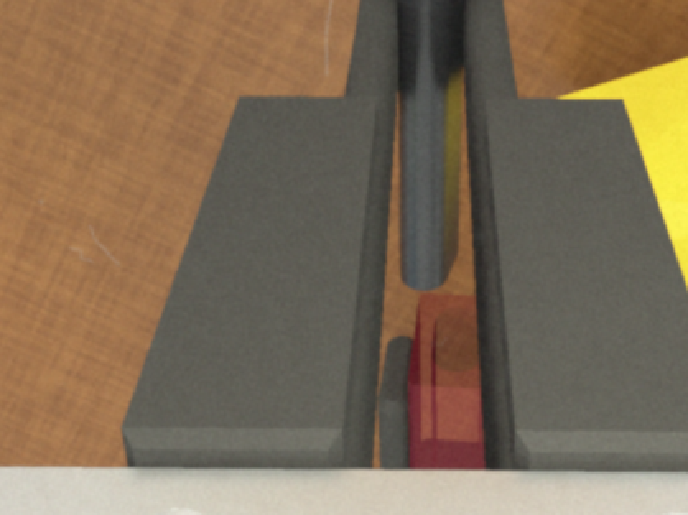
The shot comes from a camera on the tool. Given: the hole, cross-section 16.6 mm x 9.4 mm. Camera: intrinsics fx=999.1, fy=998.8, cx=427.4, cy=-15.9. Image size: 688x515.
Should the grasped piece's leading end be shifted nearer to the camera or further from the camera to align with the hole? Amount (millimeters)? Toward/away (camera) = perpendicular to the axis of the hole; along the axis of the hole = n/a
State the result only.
0 mm
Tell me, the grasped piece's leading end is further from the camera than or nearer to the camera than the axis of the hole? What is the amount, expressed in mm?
0 mm
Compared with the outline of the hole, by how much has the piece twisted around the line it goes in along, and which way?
Clockwise, 11.6°.
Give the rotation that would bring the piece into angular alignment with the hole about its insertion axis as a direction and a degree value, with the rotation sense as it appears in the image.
anticlockwise 11.6 deg
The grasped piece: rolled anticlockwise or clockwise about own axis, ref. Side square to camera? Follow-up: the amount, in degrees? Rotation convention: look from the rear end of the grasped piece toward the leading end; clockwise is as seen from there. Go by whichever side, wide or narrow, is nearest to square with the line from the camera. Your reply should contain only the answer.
16.2° clockwise
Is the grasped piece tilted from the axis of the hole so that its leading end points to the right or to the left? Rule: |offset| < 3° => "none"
none
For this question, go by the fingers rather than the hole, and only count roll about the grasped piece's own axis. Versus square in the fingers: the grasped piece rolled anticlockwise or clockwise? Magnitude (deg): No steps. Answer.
16.2° clockwise
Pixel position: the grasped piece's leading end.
[429, 263]
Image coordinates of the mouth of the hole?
[457, 338]
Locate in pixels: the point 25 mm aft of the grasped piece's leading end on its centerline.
[430, 145]
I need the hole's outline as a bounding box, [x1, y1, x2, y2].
[431, 307, 483, 371]
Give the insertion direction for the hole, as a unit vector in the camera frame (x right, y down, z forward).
[0.01, 0.91, 0.41]
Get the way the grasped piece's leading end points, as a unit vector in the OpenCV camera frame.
[0.00, 0.92, 0.40]
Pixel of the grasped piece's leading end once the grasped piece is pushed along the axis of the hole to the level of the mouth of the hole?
[430, 339]
